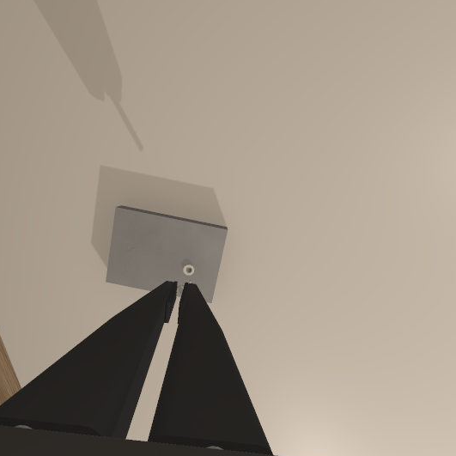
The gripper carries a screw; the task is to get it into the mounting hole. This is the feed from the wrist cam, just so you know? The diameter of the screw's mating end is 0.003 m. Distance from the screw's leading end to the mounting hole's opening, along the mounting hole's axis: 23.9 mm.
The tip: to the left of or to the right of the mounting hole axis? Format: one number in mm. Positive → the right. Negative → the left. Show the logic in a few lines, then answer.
Tip at (189, 281), mounting hole at (188, 270)
Gap along the axis ≈ 23.9 mm
Pushed straight in, it lands at (192, 270)
Its miss has a component of 3.4 px to the right
Scale that way ≈ 1.5 px/mm
Offset = 3.4 / 1.5 = 2.3 mm
Answer: 2.3

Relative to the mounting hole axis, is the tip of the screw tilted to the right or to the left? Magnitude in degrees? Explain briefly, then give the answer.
Tip at (189, 281)
10 mm back along its center line: (184, 286)
If it were straight, that would be at (187, 287)
The difference has a component of 3.9 px to the left
At about 1.79 px/mm, that's 3.9 / 1.79 = 2.2 mm
Its back end leans asin(2.2 / 10) = 13° that way, so its tip points to the right
Answer: right, 13 deg
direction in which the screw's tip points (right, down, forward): [0.25, -0.19, 0.95]
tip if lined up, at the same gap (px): (185, 281)
